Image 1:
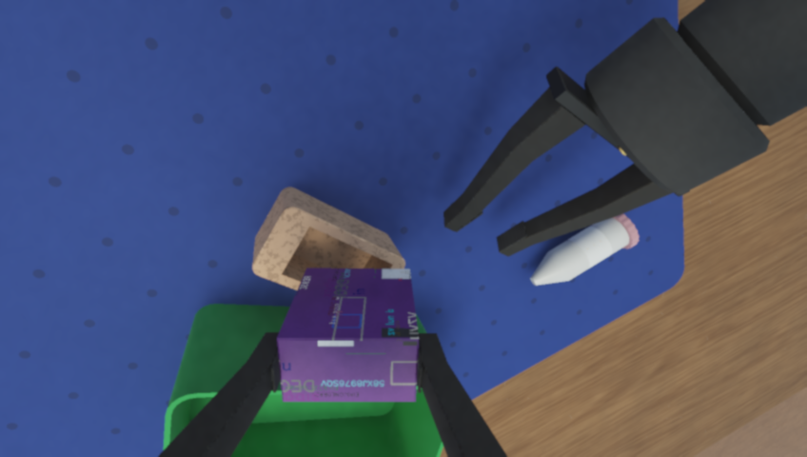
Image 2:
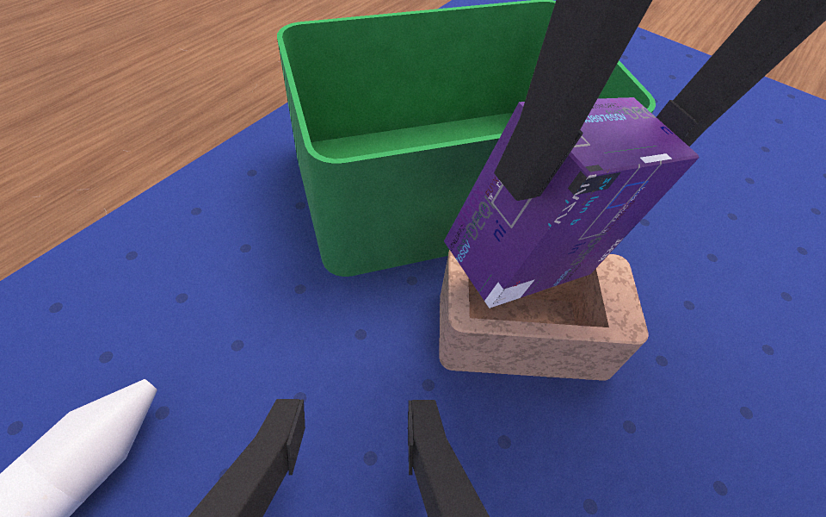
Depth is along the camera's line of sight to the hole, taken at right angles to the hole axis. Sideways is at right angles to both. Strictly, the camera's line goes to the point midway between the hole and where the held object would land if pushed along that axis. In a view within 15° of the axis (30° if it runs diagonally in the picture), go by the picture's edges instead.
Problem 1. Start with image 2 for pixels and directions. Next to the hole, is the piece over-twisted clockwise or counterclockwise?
counterclockwise
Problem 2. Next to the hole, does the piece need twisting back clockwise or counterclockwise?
clockwise
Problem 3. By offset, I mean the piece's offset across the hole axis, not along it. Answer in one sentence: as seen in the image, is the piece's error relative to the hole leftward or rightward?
Its error is leftward.
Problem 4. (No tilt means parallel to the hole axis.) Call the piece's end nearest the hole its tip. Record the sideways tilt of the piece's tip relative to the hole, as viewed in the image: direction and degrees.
Left, 11°
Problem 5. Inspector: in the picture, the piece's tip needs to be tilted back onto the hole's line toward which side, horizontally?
Right
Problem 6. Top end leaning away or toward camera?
away
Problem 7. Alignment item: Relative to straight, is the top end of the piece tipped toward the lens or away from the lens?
The top end is tipped 11° away from the lens.
